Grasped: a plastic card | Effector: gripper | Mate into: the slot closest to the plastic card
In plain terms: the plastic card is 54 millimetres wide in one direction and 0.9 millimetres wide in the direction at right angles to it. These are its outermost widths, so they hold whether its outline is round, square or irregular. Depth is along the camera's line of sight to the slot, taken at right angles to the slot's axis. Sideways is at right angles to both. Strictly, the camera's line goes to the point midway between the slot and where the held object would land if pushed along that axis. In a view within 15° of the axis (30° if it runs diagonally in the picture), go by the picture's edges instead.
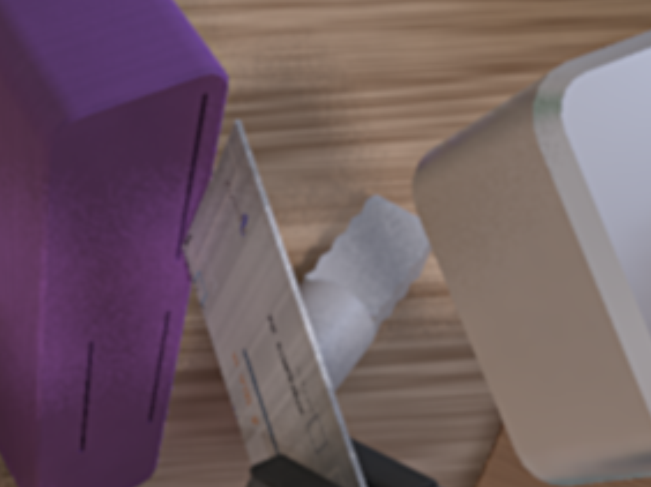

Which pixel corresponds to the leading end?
(208, 188)
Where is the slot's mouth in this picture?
(190, 184)
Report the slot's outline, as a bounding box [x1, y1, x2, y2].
[175, 96, 207, 260]
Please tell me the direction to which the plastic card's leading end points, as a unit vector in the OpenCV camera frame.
[-0.26, -0.93, 0.27]
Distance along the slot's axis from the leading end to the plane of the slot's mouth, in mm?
7 mm
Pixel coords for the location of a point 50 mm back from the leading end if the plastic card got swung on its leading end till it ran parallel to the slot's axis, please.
(333, 371)
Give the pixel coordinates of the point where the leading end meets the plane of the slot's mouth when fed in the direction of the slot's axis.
(192, 166)
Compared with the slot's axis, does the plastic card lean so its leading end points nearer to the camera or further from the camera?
Nearer
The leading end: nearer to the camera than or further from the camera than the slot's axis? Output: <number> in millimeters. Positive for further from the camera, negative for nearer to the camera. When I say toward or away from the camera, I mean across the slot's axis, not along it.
-5
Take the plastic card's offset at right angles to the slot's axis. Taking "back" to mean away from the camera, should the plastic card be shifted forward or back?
back
